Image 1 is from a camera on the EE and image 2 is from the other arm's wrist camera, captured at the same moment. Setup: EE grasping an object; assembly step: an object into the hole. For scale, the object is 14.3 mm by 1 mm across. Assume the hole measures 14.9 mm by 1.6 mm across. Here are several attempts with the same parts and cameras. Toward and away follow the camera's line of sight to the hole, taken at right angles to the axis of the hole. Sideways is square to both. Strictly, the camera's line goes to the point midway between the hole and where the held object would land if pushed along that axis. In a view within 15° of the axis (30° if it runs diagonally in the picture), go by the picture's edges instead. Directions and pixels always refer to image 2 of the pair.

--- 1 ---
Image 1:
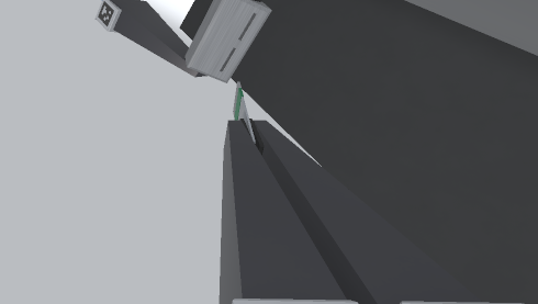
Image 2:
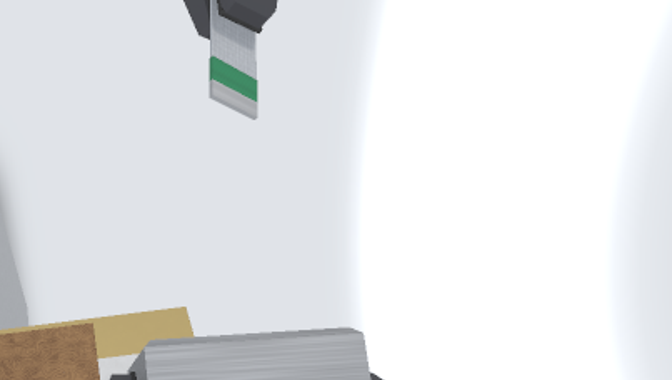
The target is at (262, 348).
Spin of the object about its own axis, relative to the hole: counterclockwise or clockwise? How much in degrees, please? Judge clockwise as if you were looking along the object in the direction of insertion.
counterclockwise, 25 degrees
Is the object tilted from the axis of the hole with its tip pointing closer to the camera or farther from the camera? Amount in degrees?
closer, 2 degrees
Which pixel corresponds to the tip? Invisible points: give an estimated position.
(234, 108)

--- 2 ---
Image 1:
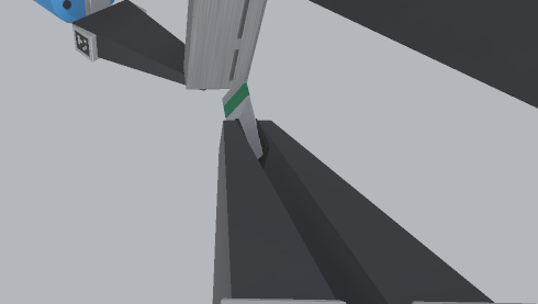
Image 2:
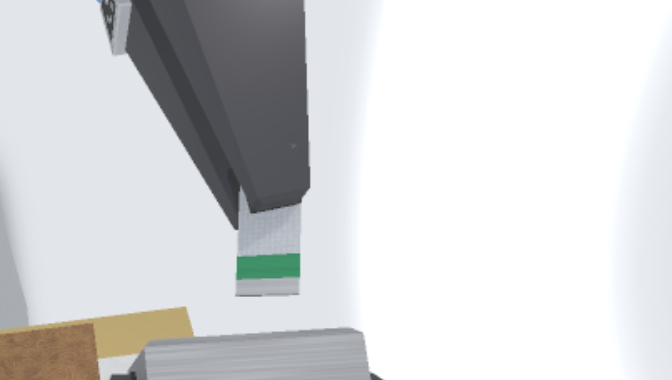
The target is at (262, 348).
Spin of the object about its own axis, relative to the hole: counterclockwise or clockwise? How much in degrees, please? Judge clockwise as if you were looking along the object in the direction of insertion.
clockwise, 22 degrees
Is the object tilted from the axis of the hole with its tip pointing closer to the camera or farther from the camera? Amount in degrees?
closer, 4 degrees
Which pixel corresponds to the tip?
(266, 295)

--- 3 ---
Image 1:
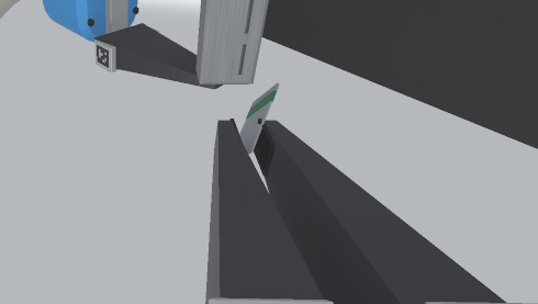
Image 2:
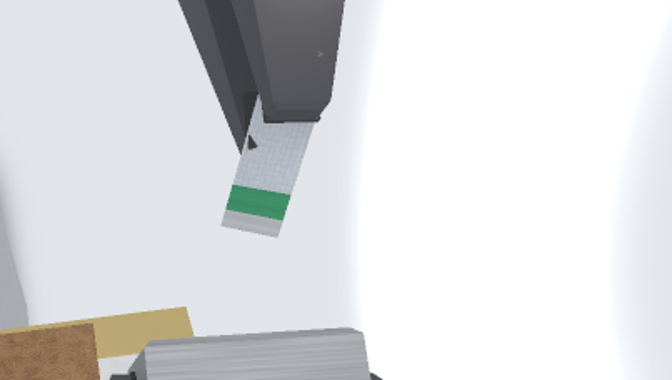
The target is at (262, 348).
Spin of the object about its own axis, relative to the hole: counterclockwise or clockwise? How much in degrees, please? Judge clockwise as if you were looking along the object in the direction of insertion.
clockwise, 28 degrees
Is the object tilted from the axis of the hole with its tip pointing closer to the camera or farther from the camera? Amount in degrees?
farther, 20 degrees
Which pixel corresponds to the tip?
(248, 231)

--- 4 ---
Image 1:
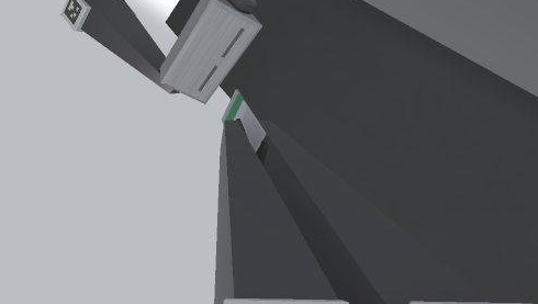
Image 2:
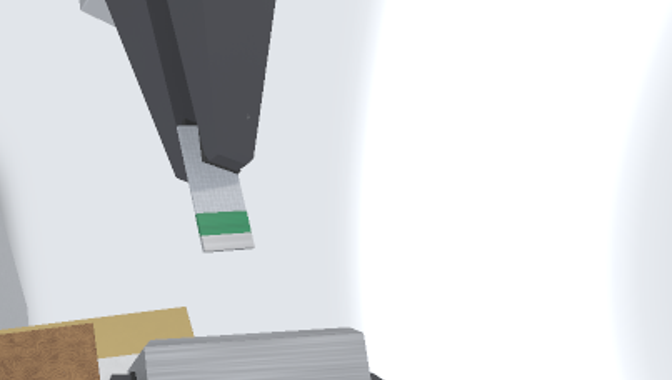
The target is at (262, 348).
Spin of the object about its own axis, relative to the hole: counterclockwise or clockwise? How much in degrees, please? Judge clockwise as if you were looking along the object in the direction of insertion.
counterclockwise, 10 degrees
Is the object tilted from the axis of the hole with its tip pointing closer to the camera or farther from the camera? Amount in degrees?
farther, 3 degrees
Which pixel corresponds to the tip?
(229, 249)

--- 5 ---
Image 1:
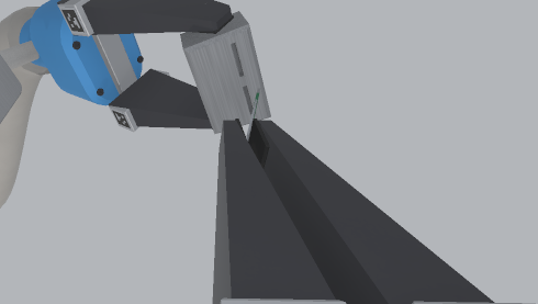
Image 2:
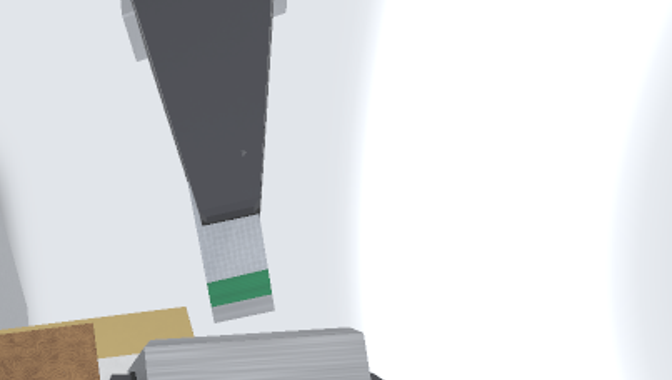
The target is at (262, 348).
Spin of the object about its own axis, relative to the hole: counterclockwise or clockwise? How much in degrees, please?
clockwise, 22 degrees
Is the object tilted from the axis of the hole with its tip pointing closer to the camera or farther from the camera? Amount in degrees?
farther, 21 degrees
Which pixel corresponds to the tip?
(244, 316)

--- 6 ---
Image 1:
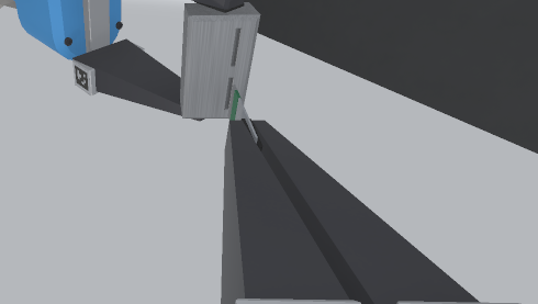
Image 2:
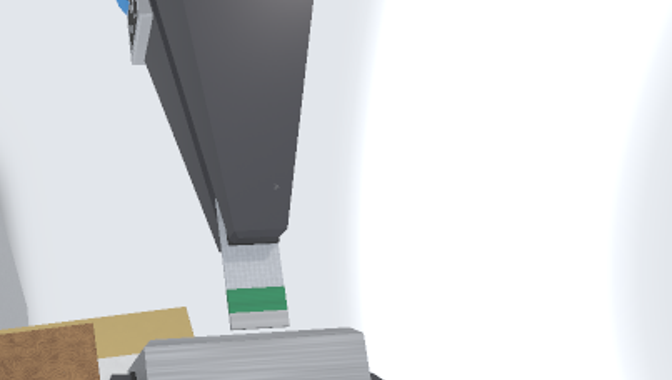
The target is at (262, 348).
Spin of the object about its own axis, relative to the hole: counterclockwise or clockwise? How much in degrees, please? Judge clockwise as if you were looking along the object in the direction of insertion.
0 degrees
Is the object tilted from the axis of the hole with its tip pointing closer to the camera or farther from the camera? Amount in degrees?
0 degrees
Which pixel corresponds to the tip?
(260, 328)
